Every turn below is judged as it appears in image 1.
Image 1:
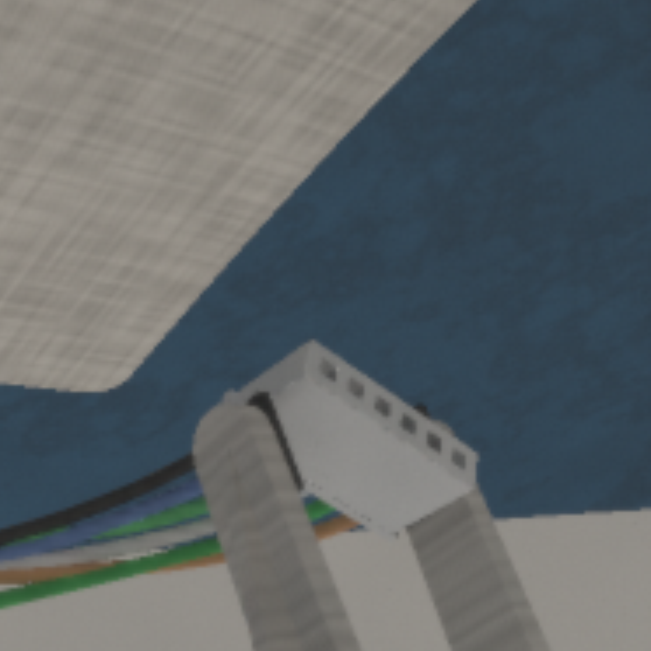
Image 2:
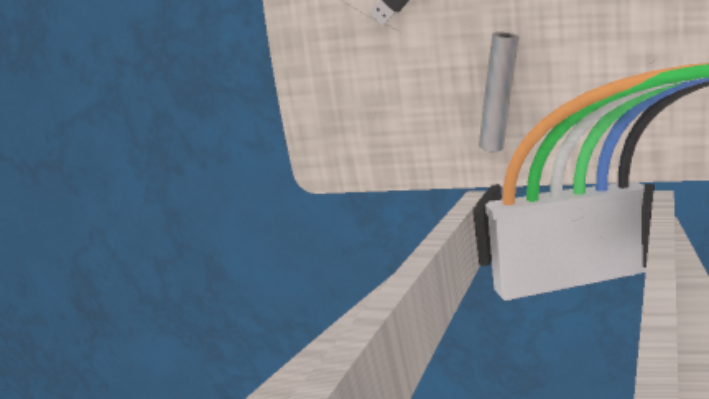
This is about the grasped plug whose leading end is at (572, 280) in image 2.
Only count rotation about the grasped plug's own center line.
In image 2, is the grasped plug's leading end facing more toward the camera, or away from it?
Away
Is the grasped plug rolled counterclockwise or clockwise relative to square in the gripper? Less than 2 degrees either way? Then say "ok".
Clockwise
